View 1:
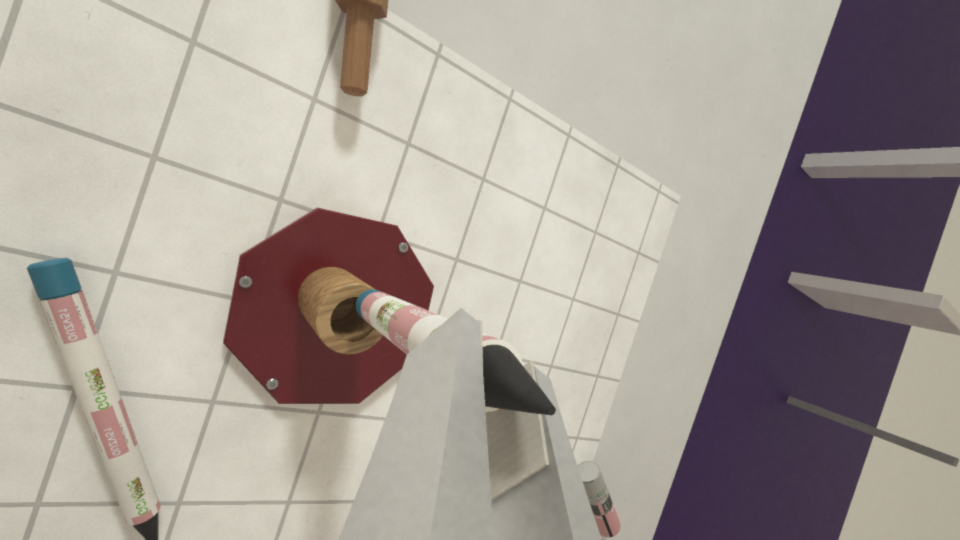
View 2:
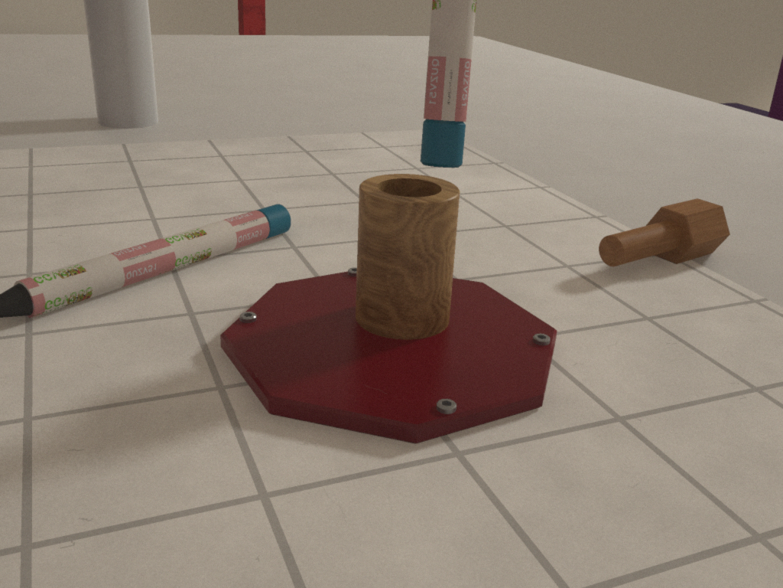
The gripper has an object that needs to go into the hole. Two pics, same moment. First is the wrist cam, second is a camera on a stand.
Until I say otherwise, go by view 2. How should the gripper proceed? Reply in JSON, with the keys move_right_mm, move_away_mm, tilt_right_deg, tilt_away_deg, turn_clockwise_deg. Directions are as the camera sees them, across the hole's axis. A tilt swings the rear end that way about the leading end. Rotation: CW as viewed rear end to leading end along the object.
{"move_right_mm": -9.6, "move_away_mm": -1.6, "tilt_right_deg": -1, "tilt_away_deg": -11, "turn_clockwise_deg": 0}
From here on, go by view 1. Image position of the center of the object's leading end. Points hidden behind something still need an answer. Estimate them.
[371, 304]
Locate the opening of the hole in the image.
[354, 319]
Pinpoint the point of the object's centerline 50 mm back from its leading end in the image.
[398, 320]
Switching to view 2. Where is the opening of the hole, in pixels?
[409, 187]
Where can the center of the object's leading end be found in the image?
[441, 165]
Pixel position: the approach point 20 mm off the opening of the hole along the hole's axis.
[413, 125]
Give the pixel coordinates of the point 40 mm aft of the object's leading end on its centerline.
[451, 34]
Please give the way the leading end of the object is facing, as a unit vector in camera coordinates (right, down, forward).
[-0.07, 0.97, 0.24]
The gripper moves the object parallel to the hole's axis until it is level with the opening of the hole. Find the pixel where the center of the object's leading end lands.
[439, 187]
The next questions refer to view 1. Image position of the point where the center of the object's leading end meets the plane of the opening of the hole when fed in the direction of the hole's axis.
[366, 301]
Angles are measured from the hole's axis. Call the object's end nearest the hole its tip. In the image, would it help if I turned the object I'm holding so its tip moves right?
No
